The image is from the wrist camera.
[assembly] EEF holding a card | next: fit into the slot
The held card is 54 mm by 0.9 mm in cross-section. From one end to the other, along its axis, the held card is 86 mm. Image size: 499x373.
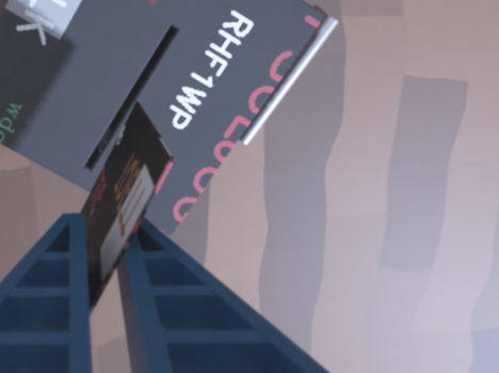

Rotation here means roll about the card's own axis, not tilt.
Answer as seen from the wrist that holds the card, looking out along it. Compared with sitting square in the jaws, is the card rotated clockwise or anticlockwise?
Clockwise
